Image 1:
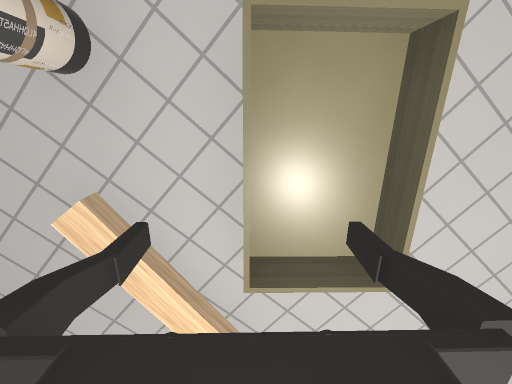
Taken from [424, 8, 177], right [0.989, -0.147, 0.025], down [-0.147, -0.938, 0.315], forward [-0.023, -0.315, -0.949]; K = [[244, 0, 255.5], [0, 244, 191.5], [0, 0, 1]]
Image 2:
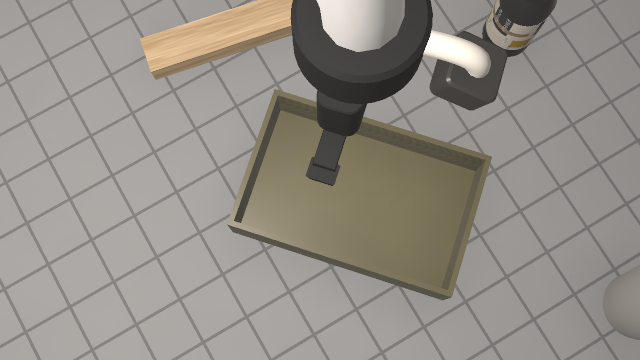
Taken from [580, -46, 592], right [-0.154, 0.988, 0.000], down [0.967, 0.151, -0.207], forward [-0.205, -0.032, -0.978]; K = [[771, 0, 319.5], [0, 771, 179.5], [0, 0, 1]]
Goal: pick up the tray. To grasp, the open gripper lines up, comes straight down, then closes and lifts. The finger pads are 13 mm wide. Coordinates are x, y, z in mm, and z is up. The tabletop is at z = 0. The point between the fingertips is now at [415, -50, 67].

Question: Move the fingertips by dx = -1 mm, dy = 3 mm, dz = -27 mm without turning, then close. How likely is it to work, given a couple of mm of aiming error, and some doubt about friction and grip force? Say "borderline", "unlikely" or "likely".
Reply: borderline
